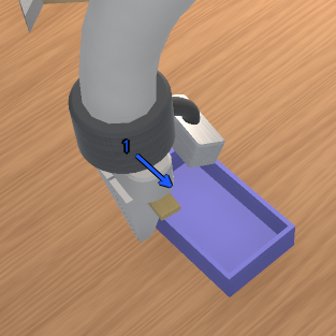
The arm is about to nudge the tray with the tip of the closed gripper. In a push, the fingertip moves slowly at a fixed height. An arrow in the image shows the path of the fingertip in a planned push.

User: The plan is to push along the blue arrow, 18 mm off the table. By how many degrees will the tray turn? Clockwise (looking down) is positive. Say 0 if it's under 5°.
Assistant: 0
